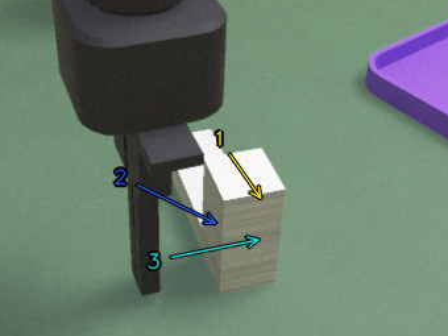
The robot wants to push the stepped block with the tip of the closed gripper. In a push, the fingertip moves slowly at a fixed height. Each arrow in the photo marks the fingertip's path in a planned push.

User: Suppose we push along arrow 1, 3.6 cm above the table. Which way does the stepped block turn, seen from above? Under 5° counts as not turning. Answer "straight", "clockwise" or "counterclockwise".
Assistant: clockwise
